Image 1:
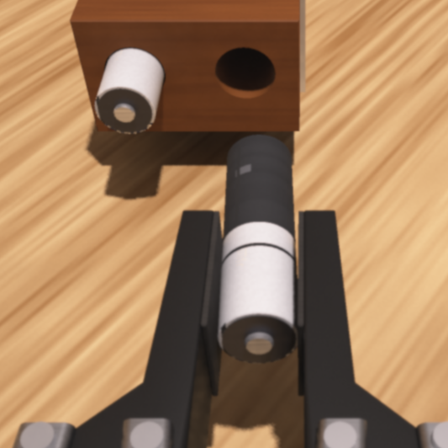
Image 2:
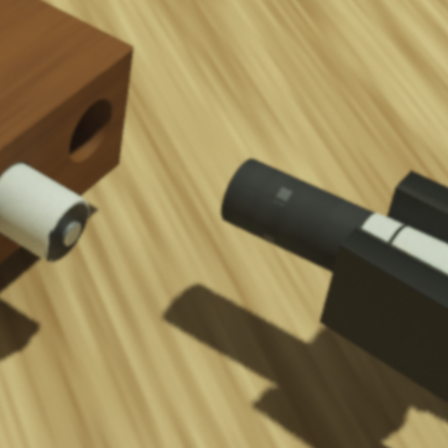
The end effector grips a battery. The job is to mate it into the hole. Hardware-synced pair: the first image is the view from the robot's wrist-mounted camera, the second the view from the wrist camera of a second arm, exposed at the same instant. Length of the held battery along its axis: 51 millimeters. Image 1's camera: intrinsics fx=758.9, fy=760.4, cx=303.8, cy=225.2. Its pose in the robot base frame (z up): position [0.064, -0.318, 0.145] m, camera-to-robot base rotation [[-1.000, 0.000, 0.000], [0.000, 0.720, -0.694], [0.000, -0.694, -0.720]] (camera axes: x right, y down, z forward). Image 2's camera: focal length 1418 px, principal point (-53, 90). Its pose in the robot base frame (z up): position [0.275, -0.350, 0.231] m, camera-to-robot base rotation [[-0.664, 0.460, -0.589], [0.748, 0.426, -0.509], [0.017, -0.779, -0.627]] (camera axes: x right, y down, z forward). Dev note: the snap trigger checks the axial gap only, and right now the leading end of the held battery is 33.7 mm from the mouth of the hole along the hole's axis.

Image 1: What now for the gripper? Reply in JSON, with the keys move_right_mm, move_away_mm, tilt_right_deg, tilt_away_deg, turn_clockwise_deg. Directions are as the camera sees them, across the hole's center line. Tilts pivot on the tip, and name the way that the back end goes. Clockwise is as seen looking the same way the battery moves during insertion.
{"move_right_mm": -4.9, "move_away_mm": 1.2, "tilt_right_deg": -2, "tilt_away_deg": 3, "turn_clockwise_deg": 0}
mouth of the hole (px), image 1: (245, 73)
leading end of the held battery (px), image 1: (259, 159)
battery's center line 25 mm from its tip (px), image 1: (259, 239)
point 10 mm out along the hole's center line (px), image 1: (243, 97)
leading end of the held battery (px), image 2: (237, 189)
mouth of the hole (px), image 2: (90, 130)
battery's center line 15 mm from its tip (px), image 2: (303, 219)
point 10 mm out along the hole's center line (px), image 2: (128, 151)
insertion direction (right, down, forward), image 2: [-0.75, -0.43, 0.51]
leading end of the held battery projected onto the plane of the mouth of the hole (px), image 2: (105, 117)
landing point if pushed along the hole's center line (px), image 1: (264, 71)
